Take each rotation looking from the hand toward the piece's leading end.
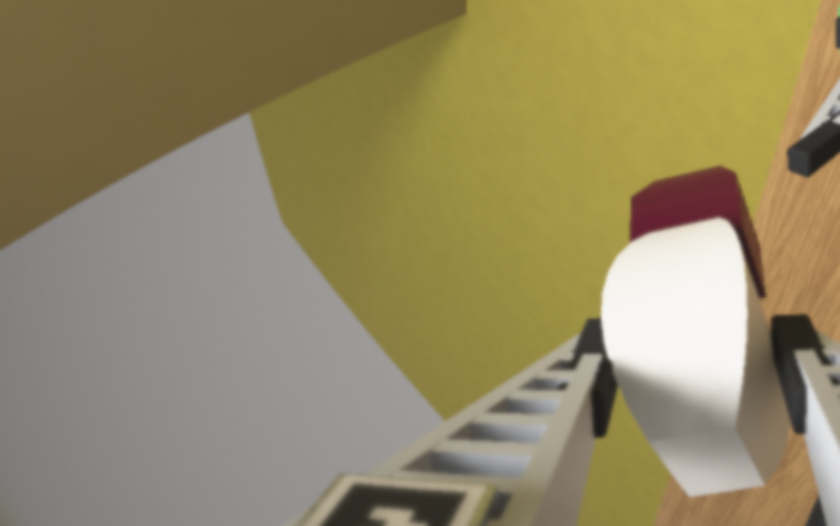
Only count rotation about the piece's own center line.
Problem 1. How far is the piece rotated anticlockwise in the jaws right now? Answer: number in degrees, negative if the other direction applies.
15
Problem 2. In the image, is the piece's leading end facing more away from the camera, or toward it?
Away
